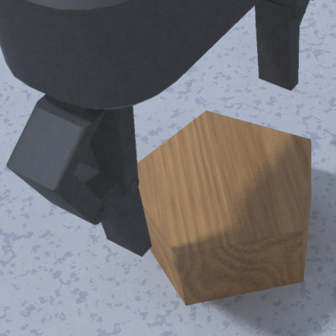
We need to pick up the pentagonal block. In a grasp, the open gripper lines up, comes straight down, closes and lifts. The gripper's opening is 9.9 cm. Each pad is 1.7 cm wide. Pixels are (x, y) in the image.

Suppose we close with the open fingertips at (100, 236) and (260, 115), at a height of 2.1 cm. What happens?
It's held firmly, and lifts cleanly.
